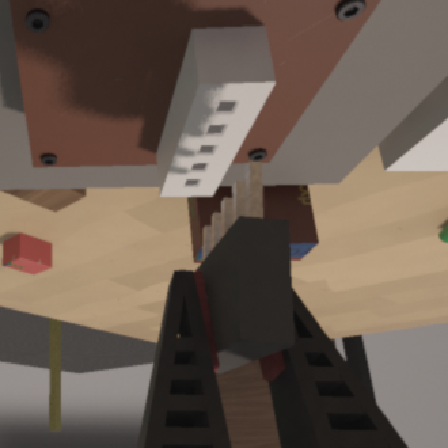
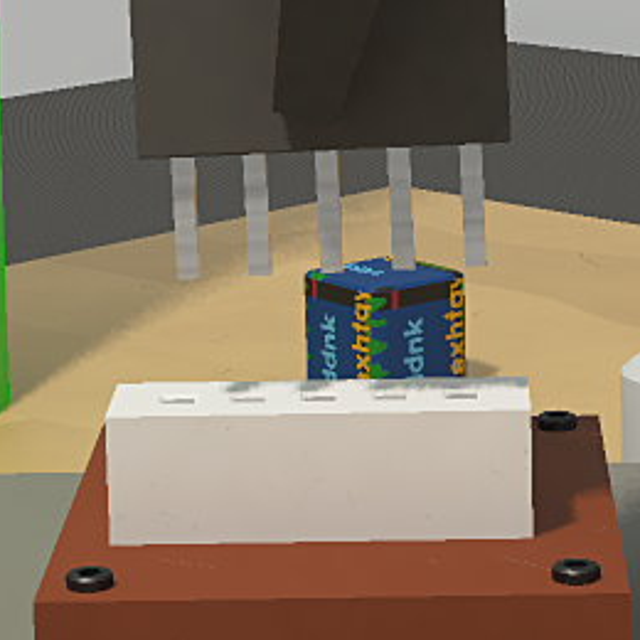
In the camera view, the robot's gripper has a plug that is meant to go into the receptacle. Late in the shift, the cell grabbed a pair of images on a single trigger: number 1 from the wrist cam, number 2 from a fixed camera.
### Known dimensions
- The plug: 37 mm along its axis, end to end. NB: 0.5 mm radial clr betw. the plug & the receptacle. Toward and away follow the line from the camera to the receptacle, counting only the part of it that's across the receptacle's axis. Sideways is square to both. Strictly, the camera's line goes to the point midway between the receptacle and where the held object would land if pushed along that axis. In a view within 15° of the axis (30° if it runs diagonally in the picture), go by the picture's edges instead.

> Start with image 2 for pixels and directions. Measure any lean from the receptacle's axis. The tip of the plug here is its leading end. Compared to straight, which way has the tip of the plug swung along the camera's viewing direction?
Toward the camera
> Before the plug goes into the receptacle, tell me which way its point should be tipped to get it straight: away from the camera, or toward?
Away
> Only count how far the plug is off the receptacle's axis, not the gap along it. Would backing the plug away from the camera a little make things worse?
No
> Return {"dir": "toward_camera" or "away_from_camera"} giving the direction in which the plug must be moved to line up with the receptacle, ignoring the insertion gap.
{"dir": "away_from_camera"}
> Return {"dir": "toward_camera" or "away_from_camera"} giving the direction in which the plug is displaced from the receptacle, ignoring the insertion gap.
{"dir": "toward_camera"}
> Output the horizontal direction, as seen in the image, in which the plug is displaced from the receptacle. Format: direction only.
right
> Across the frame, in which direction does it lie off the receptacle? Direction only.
right
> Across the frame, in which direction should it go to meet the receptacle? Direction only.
left
